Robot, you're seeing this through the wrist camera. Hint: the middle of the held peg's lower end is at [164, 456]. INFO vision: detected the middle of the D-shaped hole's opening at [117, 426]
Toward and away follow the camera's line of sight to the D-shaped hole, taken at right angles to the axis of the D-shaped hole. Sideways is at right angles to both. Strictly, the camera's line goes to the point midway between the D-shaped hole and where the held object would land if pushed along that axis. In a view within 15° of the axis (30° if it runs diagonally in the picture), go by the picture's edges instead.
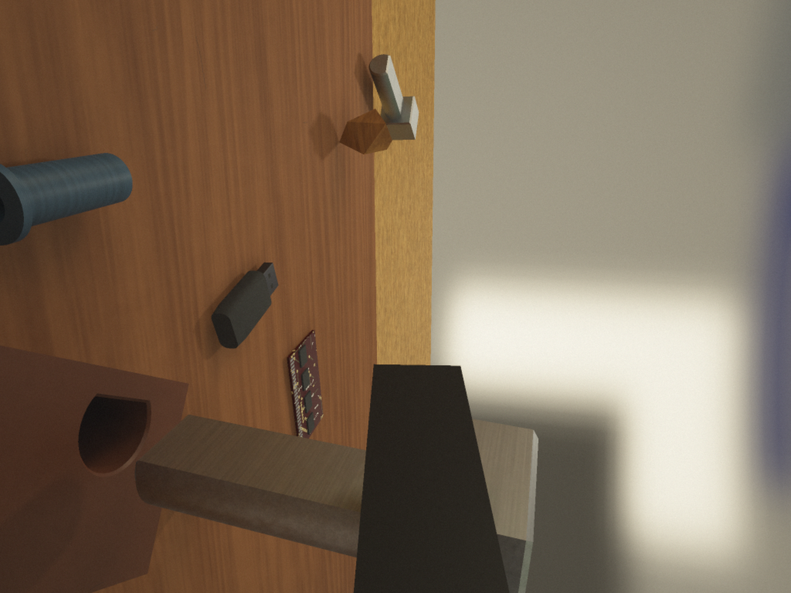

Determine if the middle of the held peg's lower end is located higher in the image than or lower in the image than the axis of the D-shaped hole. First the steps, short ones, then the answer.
Tip at [164, 456], D-shaped hole at [117, 426]
Gap along the axis ≈ 11.2 mm
Pushed straight in, it lands at [116, 448]
Its miss has a component of 22.6 px down in the image
Scale that way ≈ 5.28 px/mm
Offset = 22.6 / 5.28 = 4.3 mm
So: Lower
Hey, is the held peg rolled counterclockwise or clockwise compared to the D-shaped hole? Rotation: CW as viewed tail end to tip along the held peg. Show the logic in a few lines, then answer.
Across its tip, its midline runs from [135, 483] to [188, 432]
Matched to the D-shaped hole, that would run from [137, 456] to [187, 455]
So it's rolled about 38° counterclockwise
So: Counterclockwise
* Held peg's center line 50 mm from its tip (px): [409, 511]
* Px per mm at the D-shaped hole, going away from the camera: 3.5
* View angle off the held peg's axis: 56 deg
